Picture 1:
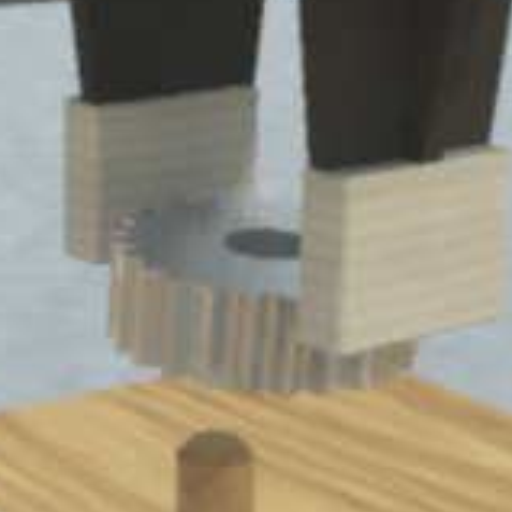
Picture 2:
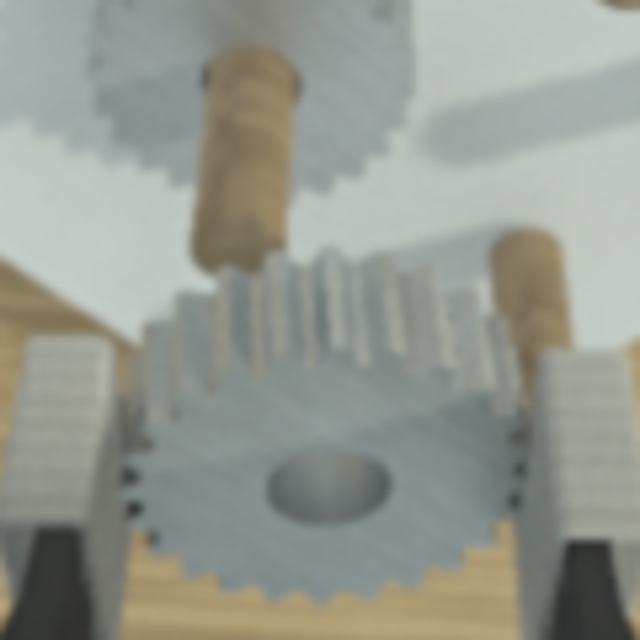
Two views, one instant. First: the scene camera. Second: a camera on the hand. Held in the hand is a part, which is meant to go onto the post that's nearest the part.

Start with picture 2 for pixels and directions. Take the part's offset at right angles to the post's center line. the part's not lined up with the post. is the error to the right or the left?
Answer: to the right
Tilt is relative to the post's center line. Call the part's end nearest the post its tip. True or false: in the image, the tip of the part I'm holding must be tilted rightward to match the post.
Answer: True
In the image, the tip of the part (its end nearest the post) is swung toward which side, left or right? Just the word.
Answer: left
